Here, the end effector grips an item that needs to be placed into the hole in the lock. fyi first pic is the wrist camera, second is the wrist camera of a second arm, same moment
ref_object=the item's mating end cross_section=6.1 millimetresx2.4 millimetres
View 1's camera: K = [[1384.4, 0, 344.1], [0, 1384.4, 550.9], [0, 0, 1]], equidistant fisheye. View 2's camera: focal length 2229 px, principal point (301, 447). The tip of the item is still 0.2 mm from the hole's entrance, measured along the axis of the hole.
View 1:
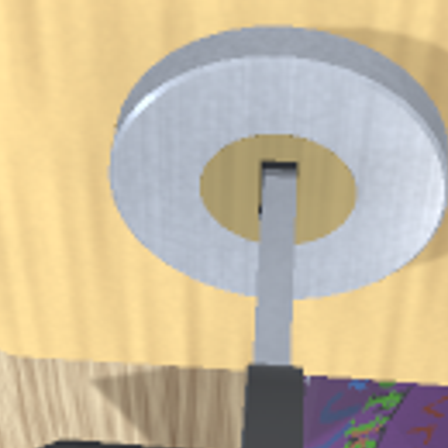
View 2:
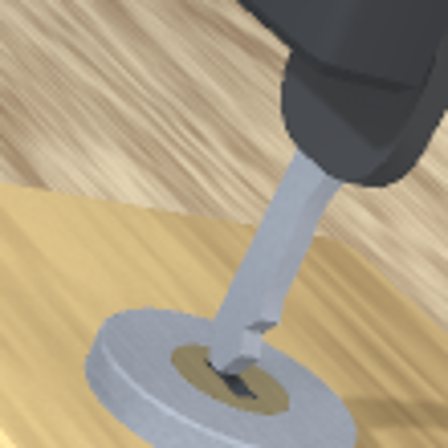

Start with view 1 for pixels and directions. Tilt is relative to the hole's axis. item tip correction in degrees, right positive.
2
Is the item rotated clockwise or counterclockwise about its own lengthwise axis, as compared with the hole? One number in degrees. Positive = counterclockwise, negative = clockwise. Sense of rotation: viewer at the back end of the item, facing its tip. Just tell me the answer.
-2
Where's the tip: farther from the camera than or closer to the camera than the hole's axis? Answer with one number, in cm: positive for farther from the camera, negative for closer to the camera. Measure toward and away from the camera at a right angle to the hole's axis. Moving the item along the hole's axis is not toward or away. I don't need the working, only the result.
-0.2
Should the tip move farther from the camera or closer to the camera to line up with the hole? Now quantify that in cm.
farther, 0.2 cm
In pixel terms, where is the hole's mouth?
(278, 191)
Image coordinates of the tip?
(279, 178)
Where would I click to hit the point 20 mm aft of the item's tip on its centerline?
(269, 386)
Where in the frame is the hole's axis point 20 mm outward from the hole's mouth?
(258, 398)
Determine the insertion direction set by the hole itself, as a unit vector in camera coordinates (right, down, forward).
[0.04, -0.86, 0.51]
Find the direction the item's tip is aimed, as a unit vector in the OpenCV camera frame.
[0.00, -0.86, 0.51]
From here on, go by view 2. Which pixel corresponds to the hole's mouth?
(230, 379)
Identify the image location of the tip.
(223, 368)
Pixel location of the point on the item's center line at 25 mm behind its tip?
(338, 134)
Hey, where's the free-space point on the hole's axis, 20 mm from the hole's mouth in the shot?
(317, 192)
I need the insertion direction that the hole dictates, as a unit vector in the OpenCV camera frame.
[-0.40, 0.83, 0.39]
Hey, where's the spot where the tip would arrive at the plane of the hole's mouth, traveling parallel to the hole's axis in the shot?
(222, 370)
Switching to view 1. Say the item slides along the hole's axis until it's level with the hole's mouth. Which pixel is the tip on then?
(279, 176)
